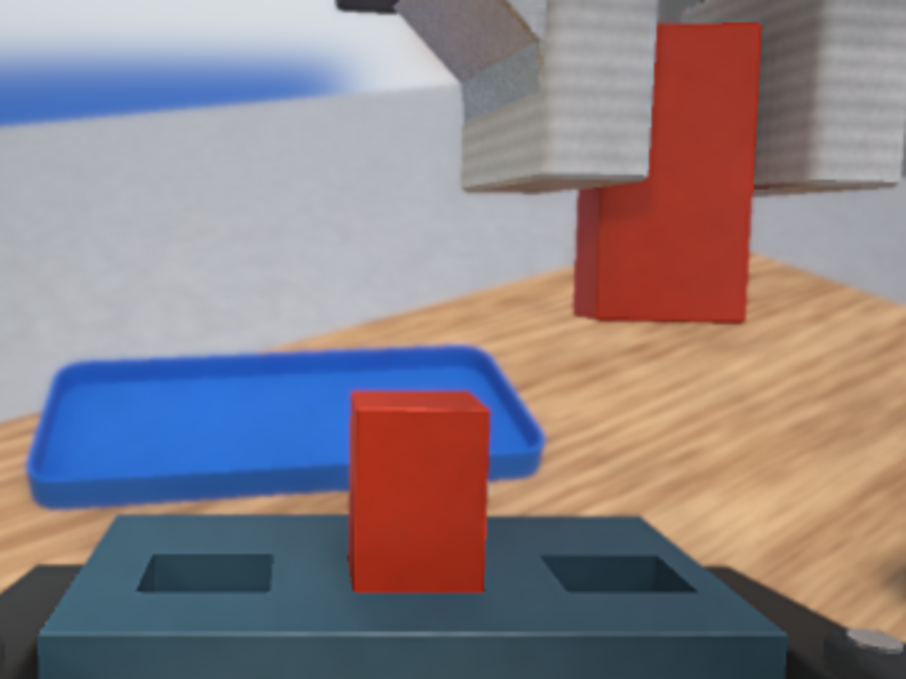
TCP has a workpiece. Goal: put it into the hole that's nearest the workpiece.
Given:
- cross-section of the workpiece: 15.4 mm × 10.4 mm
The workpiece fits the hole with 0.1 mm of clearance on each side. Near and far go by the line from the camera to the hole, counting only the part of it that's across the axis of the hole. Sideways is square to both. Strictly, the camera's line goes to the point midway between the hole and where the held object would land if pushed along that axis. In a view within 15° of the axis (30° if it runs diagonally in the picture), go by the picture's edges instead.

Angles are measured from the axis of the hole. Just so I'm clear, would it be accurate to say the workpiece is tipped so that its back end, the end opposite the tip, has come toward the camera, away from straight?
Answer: No

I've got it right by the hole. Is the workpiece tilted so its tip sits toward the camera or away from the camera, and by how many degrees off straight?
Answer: Tip toward the camera, 2.3°

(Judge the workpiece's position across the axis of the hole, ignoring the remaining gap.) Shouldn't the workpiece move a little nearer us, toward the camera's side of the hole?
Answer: No

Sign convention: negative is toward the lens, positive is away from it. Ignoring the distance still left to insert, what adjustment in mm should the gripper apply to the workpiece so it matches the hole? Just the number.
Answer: 5

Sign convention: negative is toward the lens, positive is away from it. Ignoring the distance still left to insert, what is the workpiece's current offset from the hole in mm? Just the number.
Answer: -5

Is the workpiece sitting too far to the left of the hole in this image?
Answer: No

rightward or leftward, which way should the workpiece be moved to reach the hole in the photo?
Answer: leftward
